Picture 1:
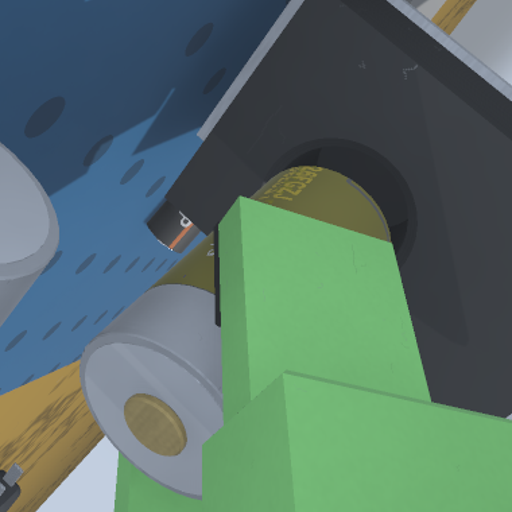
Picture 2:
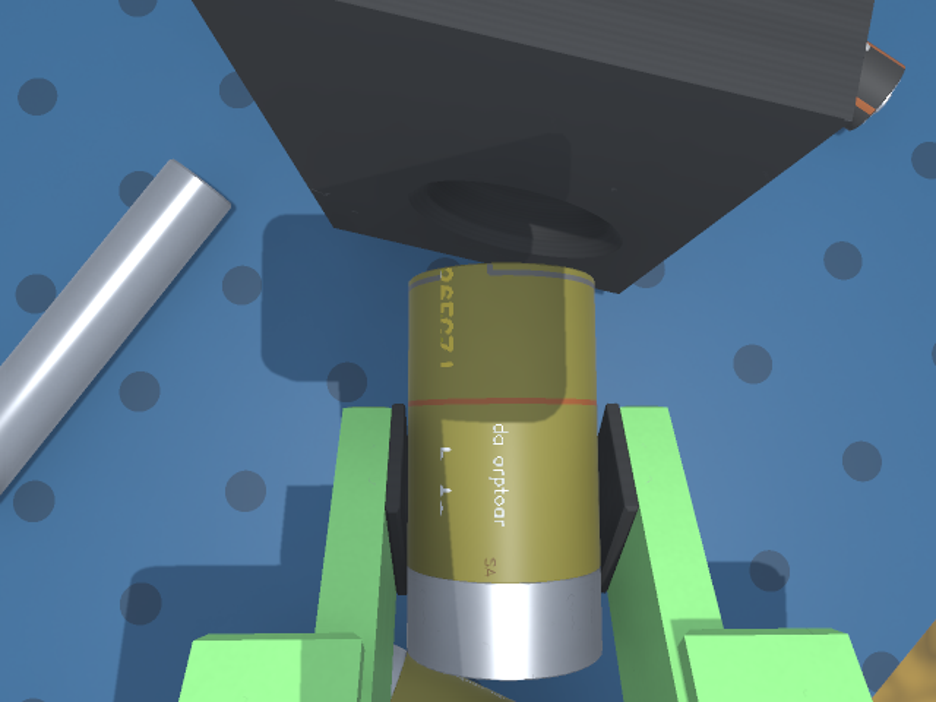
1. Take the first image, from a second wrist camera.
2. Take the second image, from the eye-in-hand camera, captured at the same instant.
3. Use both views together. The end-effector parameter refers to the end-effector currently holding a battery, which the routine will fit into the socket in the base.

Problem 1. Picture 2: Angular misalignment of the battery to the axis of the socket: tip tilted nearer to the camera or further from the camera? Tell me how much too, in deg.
0°
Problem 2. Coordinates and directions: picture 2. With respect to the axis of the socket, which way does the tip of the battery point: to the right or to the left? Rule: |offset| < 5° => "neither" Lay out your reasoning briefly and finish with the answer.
Tip at [500, 281]
50 mm back along its center line: [503, 648]
If it were straight, that would be at [418, 638]
The difference has a component of 85.2 px to the right
At about 7.45 px/mm, that's 85.2 / 7.45 = 11.4 mm
Its tail end leans asin(11.4 / 50) = 13° that way, so its tip points to the left
Answer: left
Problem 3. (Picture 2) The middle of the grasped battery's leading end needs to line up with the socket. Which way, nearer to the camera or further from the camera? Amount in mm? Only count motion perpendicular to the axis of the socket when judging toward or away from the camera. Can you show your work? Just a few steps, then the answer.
Picture 2: tip at [500, 281], socket at [514, 223]
Picture 1: tip at [320, 231], socket at [333, 217]
Let g be the gap along the axis, d the offset away from picture 2's camera, and s the offset to the right in picture 2
s ≈ 0.0 mm
In picture 2 it looks 8.2 mm out along the axis: 0.96 g + 0.28 d = 8.2
In picture 1 it looks -0.1 mm across the axis (right is positive): -1.0 d + 0.01 s = -0.1
Solving: g = 8.5 mm, d = 0.1 mm
Answer: 0.1 mm nearer
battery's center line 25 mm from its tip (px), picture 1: [254, 309]
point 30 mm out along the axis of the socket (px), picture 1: [281, 277]
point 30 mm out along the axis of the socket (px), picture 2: [466, 430]
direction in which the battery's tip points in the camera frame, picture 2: [0.00, -0.99, 0.10]
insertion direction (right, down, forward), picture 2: [0.23, -0.97, 0.09]
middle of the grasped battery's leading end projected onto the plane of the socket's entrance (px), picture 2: [514, 223]
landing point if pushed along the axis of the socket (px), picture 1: [333, 217]
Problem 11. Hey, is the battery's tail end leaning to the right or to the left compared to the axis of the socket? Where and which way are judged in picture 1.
left
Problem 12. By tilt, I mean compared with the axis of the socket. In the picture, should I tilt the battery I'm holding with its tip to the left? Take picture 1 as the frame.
Yes
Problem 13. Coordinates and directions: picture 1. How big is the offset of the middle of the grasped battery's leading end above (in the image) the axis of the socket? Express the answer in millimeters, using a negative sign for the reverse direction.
0.0
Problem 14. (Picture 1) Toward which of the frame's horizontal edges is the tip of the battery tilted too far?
Toward the top edge
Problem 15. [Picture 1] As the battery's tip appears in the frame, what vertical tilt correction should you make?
Tip tilted down
